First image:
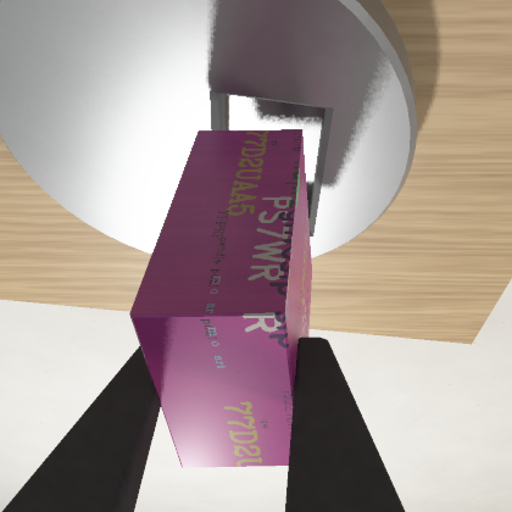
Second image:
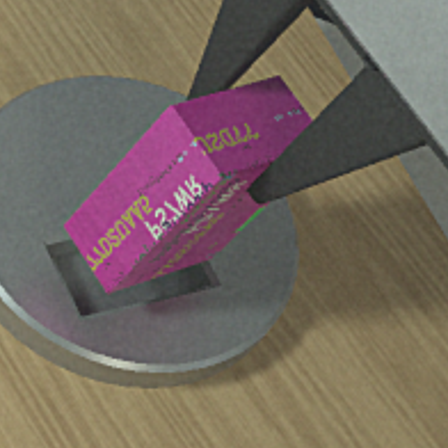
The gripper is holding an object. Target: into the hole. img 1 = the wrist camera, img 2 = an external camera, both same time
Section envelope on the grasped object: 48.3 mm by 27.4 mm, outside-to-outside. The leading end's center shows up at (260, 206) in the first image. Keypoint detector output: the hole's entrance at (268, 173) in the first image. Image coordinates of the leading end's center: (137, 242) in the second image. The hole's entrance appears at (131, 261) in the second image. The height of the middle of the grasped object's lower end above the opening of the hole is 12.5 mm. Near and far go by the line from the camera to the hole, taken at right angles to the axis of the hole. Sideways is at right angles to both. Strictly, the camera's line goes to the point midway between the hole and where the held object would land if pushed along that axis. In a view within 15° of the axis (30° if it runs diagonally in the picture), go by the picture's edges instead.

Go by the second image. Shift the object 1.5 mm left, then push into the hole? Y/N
No. That move goes the wrong way. Tilt the object's rear end 8 degrees left and 10 degrees toward the camera, pivoting on its leading end. Turn it 9 degrees clockwise, as seen from its rear end. Move the object 1.5 mm right. Then slide it straight in.
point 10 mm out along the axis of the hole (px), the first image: (264, 197)
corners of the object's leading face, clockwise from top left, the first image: (200, 131), (301, 130), (310, 268), (226, 269)
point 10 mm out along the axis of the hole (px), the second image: (139, 248)
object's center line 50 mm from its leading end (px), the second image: (216, 161)
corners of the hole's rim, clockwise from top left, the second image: (48, 242), (177, 211), (213, 282), (82, 314)
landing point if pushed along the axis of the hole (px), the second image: (126, 260)
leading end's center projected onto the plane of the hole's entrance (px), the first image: (264, 175)
